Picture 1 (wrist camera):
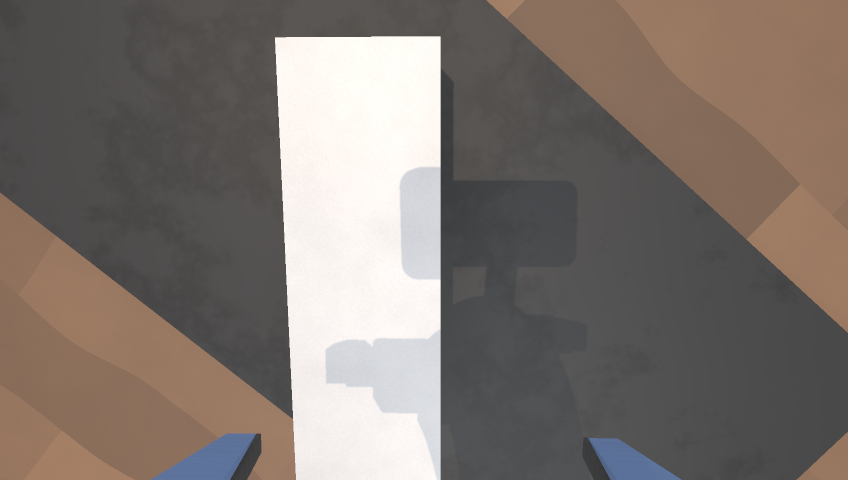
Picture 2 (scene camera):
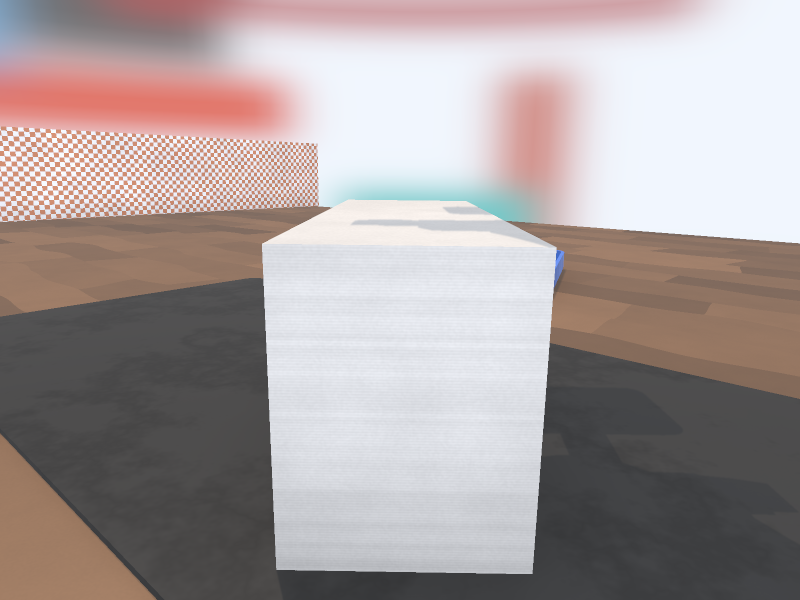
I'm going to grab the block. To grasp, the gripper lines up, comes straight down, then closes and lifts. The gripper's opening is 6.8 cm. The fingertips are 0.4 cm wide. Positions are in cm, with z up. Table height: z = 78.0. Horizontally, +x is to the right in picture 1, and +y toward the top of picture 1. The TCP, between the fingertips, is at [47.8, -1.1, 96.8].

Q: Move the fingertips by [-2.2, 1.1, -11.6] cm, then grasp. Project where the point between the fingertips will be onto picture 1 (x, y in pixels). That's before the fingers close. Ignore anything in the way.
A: [369, 271]

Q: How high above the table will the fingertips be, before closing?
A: 7.2 cm

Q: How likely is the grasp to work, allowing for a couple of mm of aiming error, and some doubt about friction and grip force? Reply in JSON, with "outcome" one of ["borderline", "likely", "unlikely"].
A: {"outcome": "borderline"}
